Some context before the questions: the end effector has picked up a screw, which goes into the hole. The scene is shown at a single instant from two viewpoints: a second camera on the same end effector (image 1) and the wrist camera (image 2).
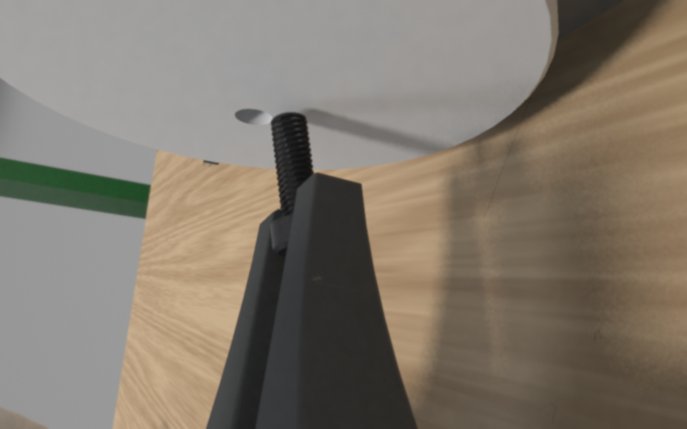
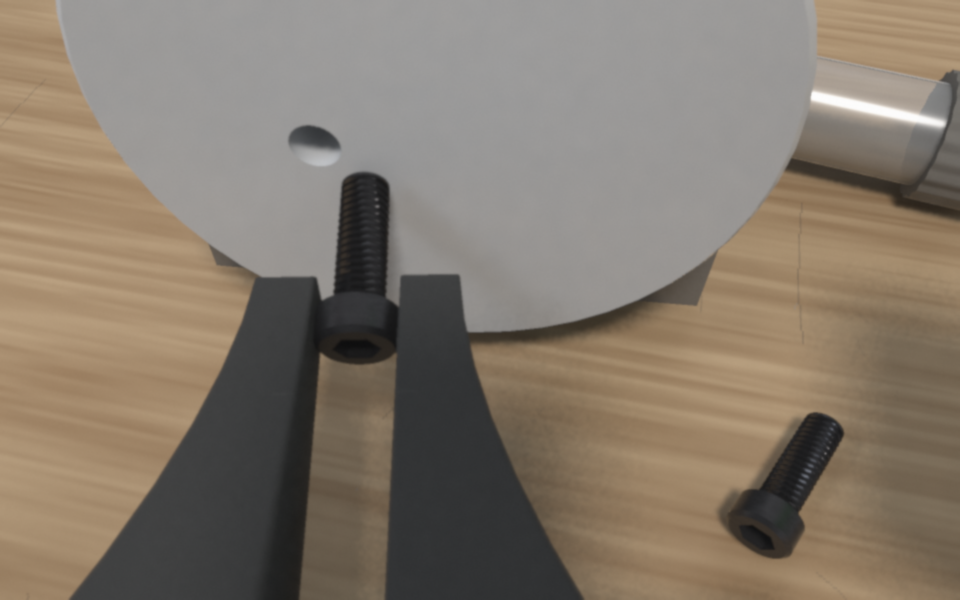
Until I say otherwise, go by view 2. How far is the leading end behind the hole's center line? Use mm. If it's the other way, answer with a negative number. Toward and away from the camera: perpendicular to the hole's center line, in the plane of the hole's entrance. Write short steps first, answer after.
View 2: leading end at (365, 185), hole at (314, 146)
View 1: leading end at (288, 120), hole at (253, 117)
Let g be the gap along the axis, d the offset away from view 2's camera, and s the offset to the right in view 2
s ≈ 7.0 mm
In view 2 it looks 2.3 mm out along the axis: 0.7 g + 0.71 d - 0.04 s = 2.3
In view 1 it looks 5.6 mm across the axis (right is positive): 0.81 d + 0.58 s = 5.6
Solving: g = 1.8 mm, d = 1.9 mm
Final answer: 1.9
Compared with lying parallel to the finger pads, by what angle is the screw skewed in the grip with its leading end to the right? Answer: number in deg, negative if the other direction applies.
0
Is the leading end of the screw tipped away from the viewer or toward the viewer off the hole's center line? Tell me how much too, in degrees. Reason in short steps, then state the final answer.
If it were straight, the screw would be seen about 46° from end-on
It's seen about 53° from end-on
Its tail end leans 53 - 46 = 7° away from the viewer, so its leading end points toward the viewer
Final answer: toward, 7 degrees
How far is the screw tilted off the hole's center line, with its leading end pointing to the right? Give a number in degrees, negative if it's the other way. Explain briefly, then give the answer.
Leading end at (365, 185)
20 mm back along its center line: (357, 335)
If it were straight, that would be at (331, 319)
The difference has a component of 30.8 px to the right
At about 9.51 px/mm, that's 30.8 / 9.51 = 3.2 mm
Its tail end leans asin(3.2 / 20) = 9° that way, so its leading end points to the left
Final answer: -9
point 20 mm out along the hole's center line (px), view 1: (242, 233)
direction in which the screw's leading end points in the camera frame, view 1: [-0.14, -0.95, 0.29]
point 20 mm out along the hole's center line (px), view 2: (271, 277)
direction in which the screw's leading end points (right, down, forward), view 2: [-0.02, -0.88, 0.47]
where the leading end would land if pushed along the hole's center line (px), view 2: (368, 175)
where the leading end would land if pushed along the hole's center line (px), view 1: (289, 109)
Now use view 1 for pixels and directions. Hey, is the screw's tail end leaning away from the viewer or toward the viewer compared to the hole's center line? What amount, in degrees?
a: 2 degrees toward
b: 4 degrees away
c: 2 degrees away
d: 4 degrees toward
d
